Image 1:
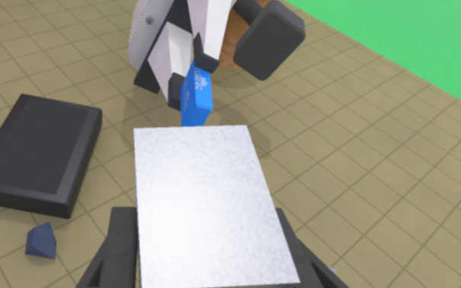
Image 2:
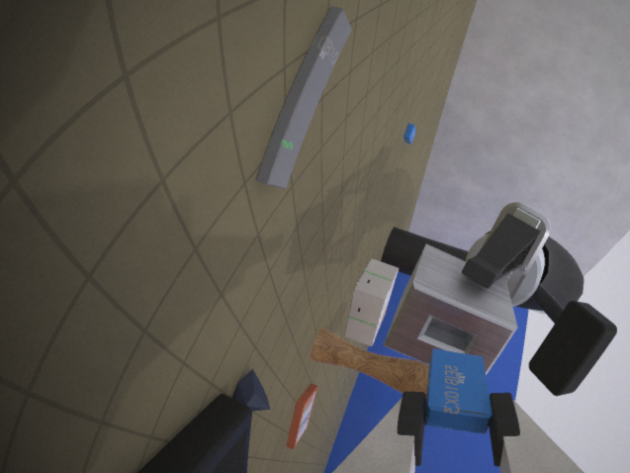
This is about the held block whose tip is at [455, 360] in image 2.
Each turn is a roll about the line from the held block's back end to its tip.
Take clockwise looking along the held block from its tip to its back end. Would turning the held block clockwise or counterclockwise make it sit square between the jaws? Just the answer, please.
Clockwise
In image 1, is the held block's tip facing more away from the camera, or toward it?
Toward
